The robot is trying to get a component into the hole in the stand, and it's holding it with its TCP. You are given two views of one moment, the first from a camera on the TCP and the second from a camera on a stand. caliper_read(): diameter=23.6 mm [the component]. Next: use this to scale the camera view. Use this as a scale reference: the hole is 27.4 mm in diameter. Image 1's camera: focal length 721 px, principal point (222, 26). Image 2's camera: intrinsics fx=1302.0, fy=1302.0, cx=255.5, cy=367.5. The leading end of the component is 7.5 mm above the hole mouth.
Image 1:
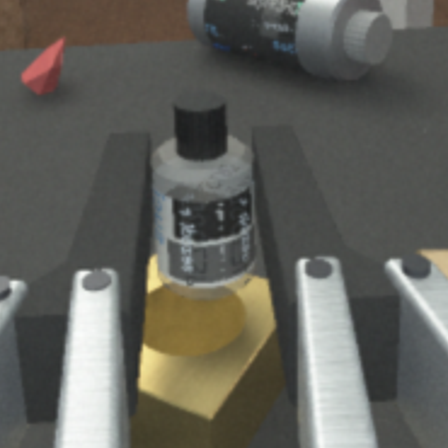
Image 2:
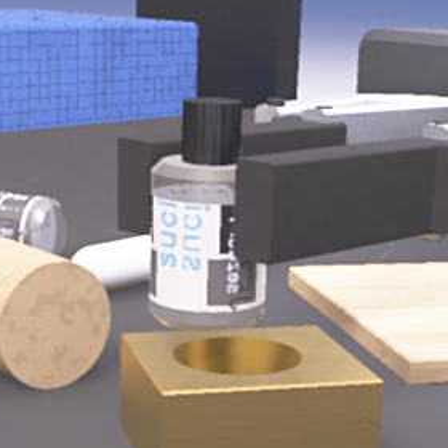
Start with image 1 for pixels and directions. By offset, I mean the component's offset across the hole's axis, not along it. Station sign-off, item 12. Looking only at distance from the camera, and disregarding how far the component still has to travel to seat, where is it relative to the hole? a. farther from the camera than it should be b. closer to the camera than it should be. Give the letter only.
a
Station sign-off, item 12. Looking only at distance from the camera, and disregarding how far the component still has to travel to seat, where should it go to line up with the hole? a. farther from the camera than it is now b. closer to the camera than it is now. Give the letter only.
b
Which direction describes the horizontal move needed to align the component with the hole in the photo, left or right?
Left
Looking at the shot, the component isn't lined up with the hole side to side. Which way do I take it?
Left
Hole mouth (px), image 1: (188, 315)
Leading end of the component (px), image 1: (206, 274)
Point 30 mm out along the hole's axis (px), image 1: (182, 201)
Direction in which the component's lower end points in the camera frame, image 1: [0.03, 0.96, 0.27]
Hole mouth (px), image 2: (237, 355)
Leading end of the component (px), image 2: (206, 319)
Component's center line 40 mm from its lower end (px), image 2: (211, 124)
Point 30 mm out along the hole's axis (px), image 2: (242, 213)
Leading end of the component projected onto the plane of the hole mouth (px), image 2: (205, 354)
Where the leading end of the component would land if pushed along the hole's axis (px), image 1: (208, 301)
